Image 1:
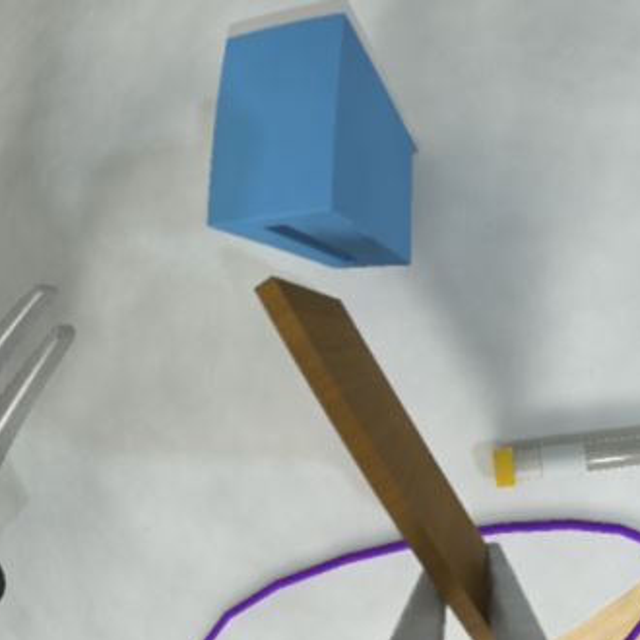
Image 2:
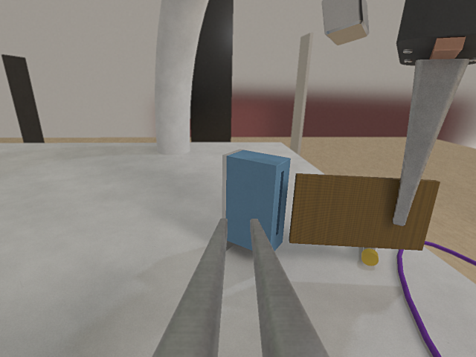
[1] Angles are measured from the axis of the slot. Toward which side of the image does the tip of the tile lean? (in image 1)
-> Left

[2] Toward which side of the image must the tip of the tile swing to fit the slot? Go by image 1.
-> Right

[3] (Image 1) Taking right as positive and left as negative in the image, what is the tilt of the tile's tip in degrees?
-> -28°

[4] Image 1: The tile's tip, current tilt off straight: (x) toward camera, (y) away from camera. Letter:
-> y

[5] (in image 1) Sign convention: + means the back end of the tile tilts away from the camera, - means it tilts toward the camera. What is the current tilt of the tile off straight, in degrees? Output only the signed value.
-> -11

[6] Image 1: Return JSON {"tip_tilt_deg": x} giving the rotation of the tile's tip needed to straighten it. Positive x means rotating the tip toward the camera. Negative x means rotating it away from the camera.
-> {"tip_tilt_deg": 11}

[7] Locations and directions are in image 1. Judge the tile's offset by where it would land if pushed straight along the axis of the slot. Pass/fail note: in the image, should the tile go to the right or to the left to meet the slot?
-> To the right

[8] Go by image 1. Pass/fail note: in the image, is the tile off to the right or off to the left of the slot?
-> Off to the left

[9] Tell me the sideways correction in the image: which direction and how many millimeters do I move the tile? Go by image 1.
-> Right, 3.8 mm
